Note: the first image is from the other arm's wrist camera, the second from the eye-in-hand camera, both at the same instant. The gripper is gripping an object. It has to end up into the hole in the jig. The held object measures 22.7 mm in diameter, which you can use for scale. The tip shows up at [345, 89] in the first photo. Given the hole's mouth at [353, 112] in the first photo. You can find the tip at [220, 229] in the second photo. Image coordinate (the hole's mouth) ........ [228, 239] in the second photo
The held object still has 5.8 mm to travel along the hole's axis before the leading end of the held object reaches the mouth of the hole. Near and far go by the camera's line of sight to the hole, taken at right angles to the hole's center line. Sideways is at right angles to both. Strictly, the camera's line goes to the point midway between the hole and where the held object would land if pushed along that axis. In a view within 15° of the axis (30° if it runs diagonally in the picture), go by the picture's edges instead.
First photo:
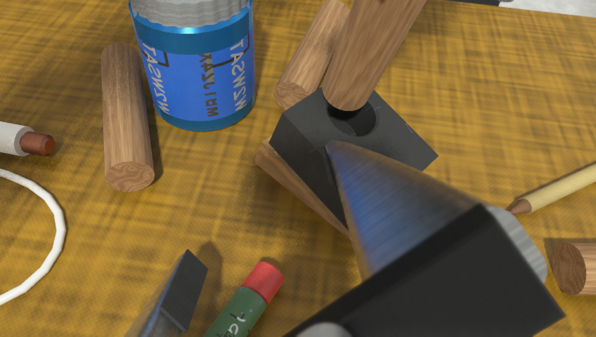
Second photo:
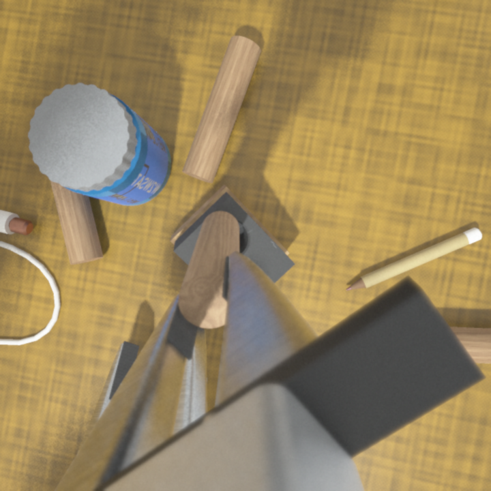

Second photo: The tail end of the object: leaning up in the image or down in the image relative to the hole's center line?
Down

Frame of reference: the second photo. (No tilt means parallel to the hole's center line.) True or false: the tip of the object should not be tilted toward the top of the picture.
True

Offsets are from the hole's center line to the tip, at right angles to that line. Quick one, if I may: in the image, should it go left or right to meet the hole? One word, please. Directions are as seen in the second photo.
right

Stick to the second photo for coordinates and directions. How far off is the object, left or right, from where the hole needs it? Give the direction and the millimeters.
6 mm left

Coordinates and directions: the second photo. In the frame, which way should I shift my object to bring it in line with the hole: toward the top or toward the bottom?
bottom

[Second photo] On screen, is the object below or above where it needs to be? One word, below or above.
above

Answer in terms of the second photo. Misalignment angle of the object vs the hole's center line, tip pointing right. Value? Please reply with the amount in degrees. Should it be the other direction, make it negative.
7

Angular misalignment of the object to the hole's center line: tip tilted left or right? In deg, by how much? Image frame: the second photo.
Right, 7°

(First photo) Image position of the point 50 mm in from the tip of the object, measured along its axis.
[380, 17]

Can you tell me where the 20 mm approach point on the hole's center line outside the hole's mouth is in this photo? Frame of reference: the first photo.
[370, 87]

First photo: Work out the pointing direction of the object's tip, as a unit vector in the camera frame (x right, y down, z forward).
[-0.16, 0.37, 0.92]

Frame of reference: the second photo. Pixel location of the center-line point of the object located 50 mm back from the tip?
[216, 257]

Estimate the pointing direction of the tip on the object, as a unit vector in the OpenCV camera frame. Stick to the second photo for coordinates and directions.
[-0.01, -0.31, 0.95]

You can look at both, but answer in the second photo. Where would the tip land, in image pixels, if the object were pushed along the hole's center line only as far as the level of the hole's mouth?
[219, 227]

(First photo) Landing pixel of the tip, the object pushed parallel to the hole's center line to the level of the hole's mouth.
[341, 96]

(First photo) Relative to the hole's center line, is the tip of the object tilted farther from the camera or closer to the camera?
Farther

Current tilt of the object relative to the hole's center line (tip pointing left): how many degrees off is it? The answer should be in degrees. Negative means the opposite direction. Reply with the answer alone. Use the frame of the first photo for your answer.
-4

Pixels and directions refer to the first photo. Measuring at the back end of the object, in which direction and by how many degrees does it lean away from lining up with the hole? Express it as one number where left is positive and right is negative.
+4°
